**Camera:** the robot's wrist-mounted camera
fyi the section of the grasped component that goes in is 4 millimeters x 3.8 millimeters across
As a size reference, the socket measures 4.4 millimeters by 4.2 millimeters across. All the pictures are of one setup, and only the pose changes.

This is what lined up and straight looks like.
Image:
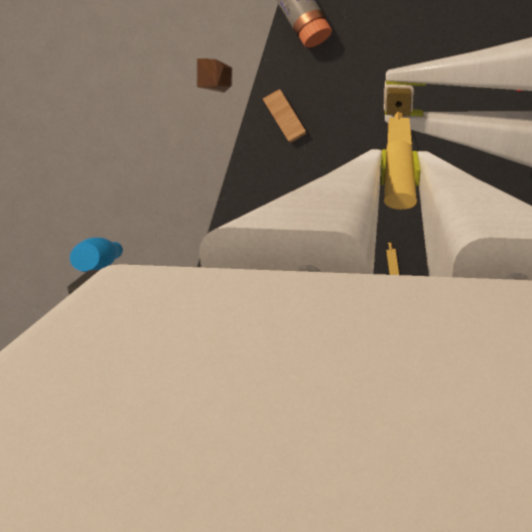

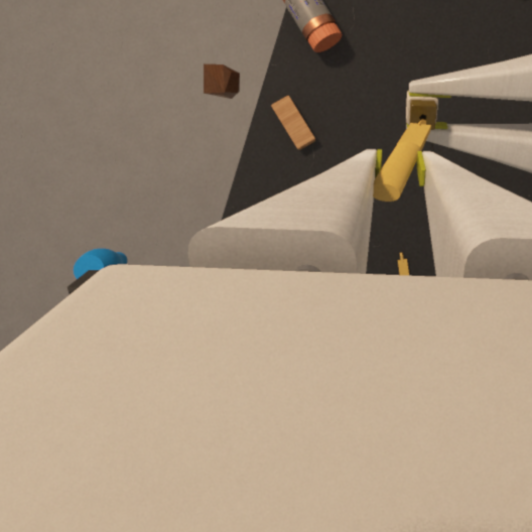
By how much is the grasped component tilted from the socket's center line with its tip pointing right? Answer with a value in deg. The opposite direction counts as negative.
11
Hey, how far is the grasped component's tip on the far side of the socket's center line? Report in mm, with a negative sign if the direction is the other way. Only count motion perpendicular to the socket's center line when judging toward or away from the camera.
1
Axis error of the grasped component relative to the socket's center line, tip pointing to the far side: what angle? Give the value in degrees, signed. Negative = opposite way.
7
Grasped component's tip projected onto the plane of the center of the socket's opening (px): (422, 119)

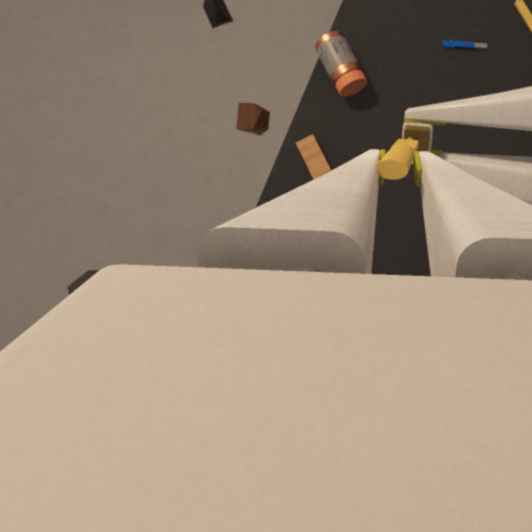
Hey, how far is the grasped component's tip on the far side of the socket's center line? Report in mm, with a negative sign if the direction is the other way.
-1
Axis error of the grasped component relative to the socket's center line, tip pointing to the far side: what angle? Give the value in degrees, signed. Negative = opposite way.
8
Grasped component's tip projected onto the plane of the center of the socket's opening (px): (410, 138)

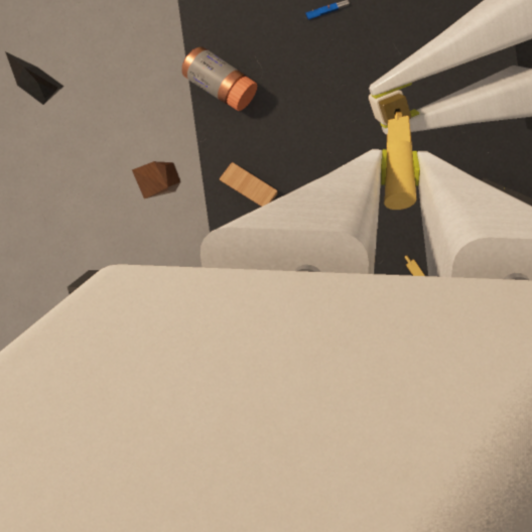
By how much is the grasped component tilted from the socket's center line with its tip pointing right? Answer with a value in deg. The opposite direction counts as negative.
19
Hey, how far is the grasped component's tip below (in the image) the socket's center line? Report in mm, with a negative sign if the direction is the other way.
-1
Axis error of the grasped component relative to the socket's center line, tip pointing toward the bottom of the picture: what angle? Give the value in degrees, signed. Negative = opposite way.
-6
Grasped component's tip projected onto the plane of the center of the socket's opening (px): (392, 110)

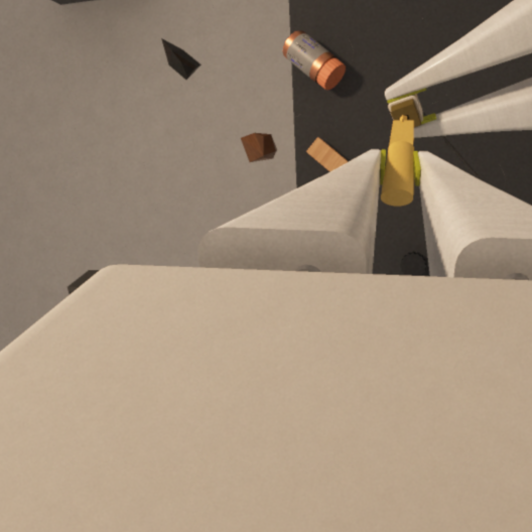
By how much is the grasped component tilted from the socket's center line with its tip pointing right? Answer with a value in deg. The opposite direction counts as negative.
2
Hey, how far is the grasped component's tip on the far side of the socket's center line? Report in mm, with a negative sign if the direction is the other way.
-3
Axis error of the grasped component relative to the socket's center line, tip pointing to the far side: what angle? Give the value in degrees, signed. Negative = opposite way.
1
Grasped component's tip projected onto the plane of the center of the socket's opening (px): (403, 112)

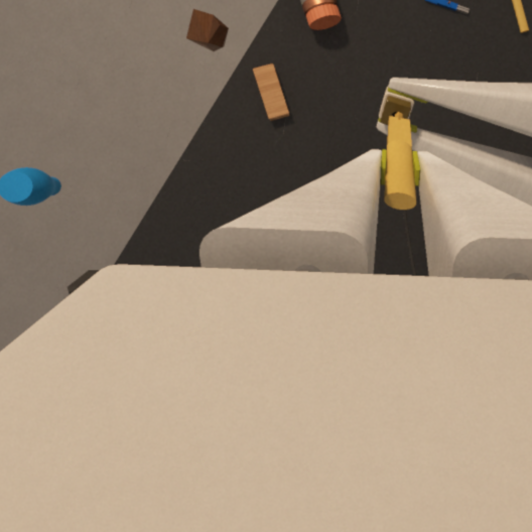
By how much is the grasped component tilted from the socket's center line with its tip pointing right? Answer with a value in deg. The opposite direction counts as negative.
-3
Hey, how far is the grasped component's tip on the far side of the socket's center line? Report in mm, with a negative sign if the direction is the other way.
-2
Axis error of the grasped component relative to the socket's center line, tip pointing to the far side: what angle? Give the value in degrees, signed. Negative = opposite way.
0
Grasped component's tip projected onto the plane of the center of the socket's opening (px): (399, 111)
